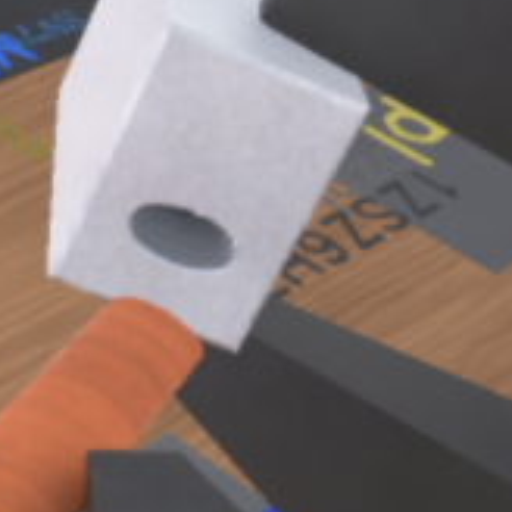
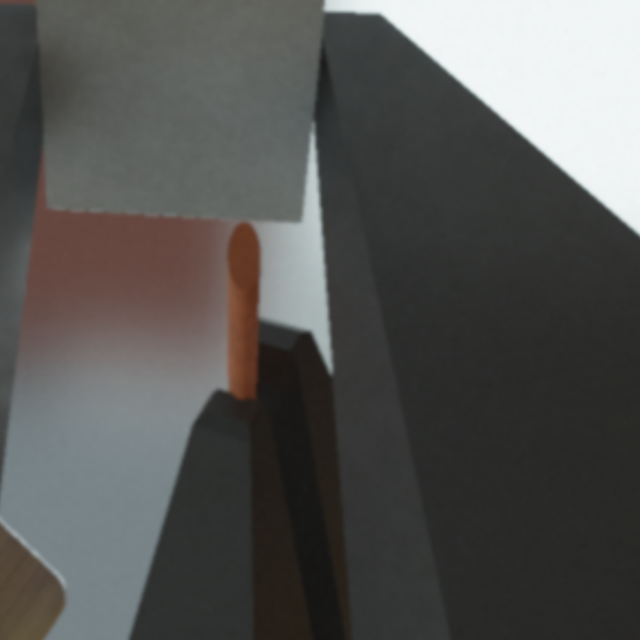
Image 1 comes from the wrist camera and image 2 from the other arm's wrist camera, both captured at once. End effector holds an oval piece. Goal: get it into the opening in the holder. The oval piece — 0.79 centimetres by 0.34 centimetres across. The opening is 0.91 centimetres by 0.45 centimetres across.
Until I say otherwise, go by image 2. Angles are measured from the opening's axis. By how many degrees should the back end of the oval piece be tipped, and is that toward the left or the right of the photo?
2°, toward the left.
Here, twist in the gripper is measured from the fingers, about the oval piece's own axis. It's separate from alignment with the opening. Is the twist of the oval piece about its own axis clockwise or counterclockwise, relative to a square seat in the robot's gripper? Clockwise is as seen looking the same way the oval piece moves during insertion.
clockwise
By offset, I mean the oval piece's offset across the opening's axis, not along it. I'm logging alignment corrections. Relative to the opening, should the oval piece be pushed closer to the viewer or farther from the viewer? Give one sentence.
It should be pushed closer to the viewer.
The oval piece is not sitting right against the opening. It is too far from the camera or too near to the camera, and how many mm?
Too far from the camera, by 1.4 mm.
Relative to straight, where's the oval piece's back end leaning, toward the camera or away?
It's leaning away from the camera.
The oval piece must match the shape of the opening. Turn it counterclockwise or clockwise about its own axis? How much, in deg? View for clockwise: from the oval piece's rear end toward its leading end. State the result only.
counterclockwise, 2°
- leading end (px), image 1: [155, 329]
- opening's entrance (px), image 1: [182, 239]
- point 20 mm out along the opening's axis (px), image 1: [194, 349]
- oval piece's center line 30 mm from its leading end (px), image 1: [15, 488]
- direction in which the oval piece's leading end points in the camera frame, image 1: [0.37, -0.43, 0.82]
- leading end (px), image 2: [244, 255]
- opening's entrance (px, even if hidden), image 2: [220, 164]
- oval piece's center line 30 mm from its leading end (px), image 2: [241, 382]
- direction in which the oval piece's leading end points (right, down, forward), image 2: [-0.03, -0.60, -0.80]
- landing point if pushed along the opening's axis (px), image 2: [251, 157]
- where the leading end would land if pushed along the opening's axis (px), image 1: [151, 263]
